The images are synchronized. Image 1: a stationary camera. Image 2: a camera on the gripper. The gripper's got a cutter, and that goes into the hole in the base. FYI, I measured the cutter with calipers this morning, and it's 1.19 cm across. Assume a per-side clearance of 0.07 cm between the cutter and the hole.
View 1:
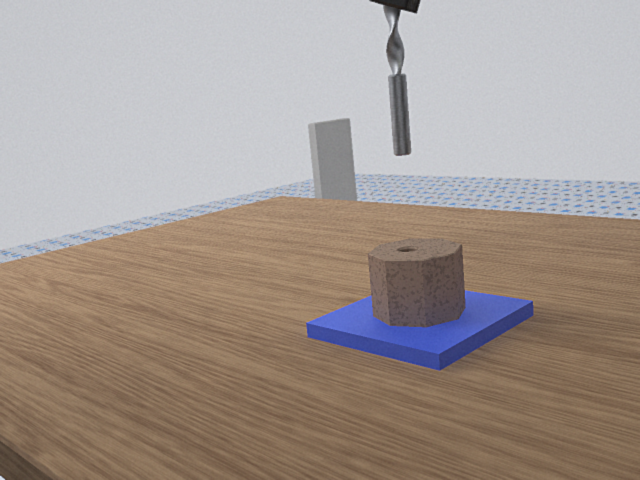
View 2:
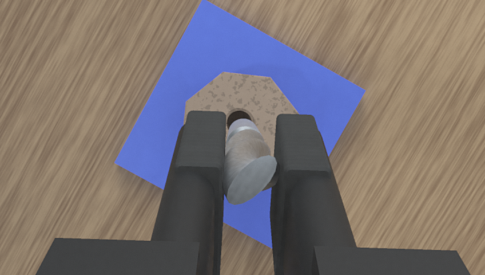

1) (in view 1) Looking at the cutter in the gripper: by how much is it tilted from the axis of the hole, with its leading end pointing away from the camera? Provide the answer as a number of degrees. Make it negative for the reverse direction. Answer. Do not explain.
0.0
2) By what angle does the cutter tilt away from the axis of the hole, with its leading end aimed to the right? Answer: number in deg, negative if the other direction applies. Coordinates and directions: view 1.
-0.2
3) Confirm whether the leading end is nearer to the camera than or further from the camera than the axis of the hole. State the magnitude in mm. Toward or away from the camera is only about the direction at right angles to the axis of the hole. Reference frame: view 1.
Further, 1.1 mm
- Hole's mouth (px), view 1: (408, 248)
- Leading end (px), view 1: (402, 154)
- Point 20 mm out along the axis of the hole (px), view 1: (406, 220)
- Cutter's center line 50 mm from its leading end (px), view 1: (397, 77)
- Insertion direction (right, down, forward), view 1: [0.10, 0.97, 0.21]
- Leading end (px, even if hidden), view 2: (243, 133)
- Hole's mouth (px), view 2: (239, 123)
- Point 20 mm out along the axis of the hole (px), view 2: (239, 125)
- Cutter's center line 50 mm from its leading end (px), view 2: (245, 145)
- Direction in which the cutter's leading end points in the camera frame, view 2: [-0.01, -0.08, 1.00]
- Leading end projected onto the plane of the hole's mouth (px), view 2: (241, 124)
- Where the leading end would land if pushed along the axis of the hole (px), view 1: (409, 248)
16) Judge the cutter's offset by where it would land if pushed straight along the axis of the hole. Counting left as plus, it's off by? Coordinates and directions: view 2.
-1.2 mm
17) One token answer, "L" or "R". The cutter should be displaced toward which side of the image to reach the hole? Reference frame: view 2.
L
